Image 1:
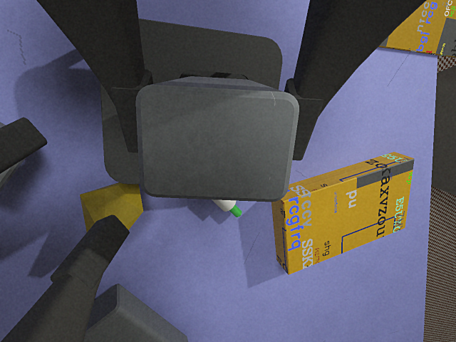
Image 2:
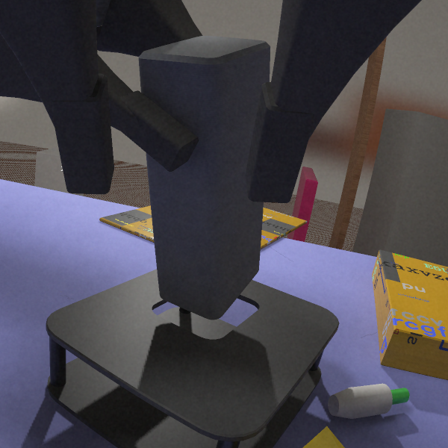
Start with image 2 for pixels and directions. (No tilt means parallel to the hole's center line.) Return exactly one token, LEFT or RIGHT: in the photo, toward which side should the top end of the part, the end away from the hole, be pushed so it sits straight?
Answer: RIGHT
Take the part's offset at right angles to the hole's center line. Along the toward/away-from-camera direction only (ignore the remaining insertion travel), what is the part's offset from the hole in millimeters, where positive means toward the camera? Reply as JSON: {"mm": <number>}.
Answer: {"mm": 0.9}
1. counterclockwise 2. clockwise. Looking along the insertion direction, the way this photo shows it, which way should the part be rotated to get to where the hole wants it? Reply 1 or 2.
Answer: 2
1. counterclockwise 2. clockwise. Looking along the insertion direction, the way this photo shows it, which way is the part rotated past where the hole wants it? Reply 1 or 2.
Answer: 1
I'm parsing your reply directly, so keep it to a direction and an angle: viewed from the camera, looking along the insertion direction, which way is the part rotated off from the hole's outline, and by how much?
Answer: counterclockwise 2°
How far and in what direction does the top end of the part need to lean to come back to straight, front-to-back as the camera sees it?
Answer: 16° away from the camera
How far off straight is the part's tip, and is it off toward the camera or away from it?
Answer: 16°, away from the camera
